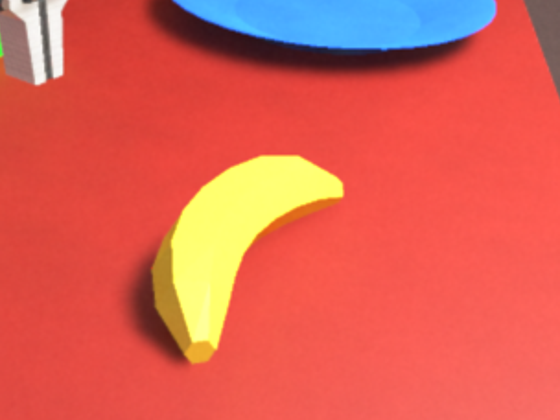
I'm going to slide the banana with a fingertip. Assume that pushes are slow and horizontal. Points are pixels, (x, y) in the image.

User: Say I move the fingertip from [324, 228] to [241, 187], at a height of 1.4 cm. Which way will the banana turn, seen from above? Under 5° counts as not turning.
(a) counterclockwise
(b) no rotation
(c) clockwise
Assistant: a
